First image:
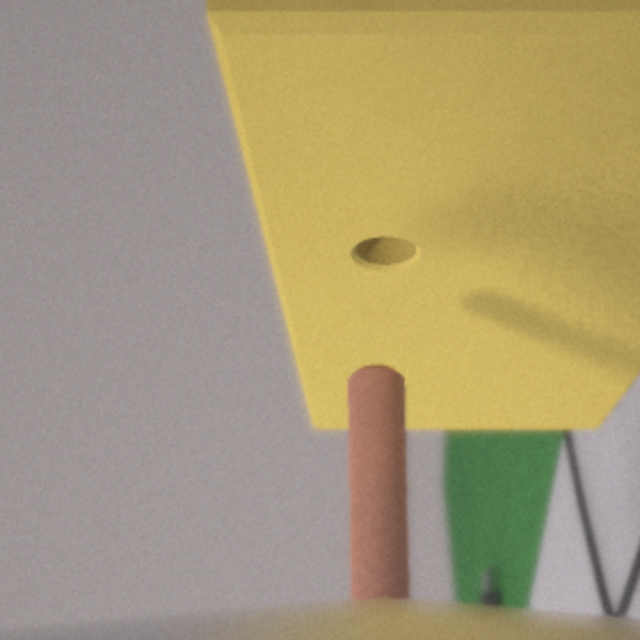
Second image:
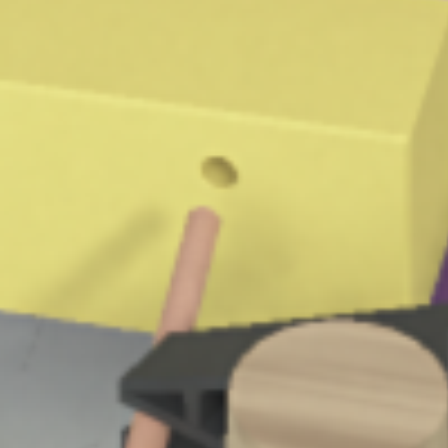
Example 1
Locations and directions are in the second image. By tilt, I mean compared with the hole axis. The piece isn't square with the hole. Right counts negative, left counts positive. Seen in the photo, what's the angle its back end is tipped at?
-5°
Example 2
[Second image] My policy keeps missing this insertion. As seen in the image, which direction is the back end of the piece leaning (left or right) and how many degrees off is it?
Right, 5 degrees
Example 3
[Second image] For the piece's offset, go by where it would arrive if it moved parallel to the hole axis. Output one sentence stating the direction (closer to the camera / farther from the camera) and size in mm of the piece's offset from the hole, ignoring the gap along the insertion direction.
The piece is 1.1 mm closer to the camera.
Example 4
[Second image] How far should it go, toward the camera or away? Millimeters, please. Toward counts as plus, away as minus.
-1.1 mm
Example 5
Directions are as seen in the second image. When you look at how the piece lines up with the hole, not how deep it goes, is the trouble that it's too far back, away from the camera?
No
